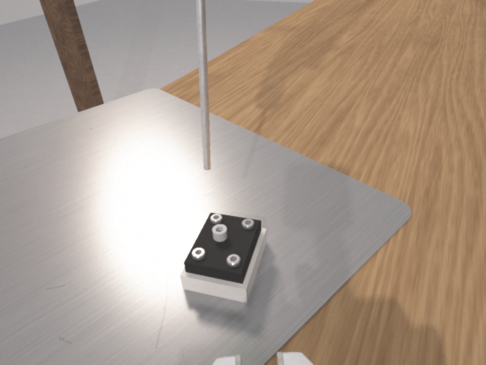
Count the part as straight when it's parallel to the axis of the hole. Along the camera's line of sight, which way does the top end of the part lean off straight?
Away from the camera

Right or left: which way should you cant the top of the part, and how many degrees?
Left, 4 degrees

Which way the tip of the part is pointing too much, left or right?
It points too much to the left.

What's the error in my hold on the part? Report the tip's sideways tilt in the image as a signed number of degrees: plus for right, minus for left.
-4°

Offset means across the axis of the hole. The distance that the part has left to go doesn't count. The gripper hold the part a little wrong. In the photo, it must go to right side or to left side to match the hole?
Right side

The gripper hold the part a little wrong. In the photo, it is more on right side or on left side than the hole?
Left side

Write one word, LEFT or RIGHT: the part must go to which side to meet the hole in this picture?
RIGHT
